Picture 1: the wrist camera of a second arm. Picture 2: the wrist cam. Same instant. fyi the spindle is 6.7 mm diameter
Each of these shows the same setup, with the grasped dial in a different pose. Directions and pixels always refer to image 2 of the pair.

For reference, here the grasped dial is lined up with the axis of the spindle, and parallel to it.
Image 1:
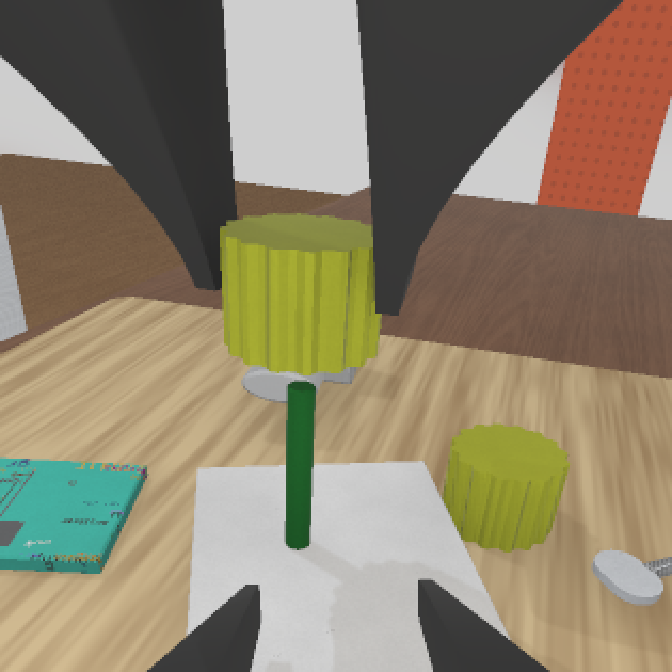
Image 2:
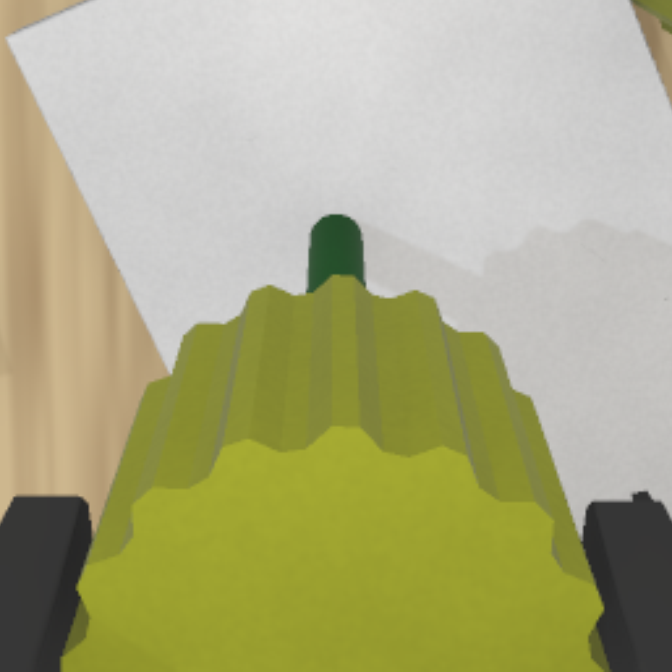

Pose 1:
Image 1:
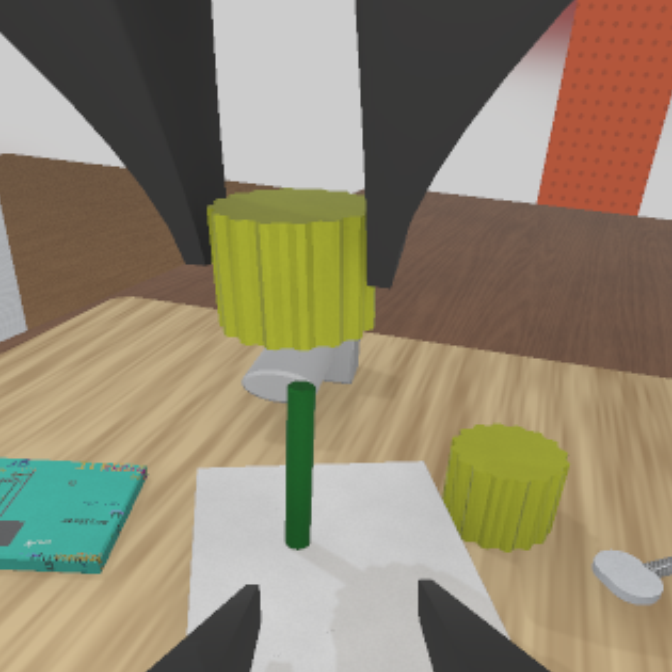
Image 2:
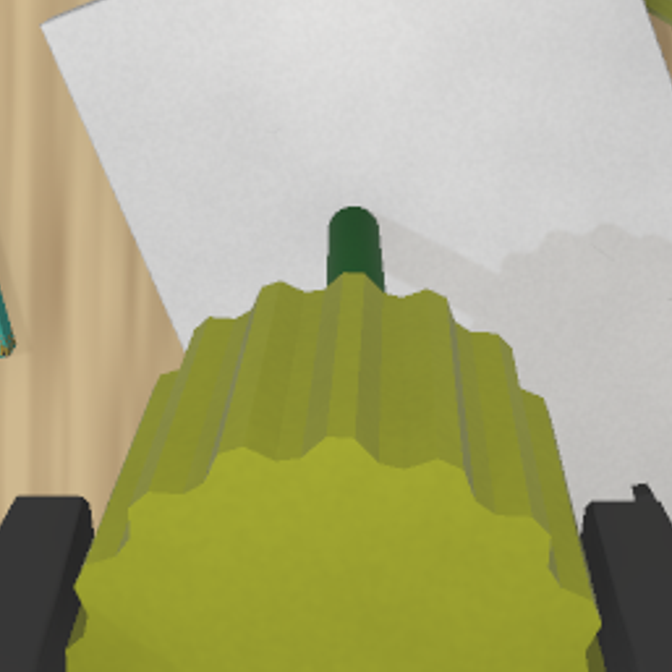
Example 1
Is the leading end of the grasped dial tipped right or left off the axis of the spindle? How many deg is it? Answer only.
3° right
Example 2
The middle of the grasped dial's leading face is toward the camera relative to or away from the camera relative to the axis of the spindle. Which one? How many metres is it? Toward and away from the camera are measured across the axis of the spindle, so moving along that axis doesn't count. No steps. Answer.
0.0011 m toward
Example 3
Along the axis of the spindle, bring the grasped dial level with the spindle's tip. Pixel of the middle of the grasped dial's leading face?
(345, 383)
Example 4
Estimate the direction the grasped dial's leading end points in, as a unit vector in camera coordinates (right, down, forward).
[0.07, -0.21, 0.97]
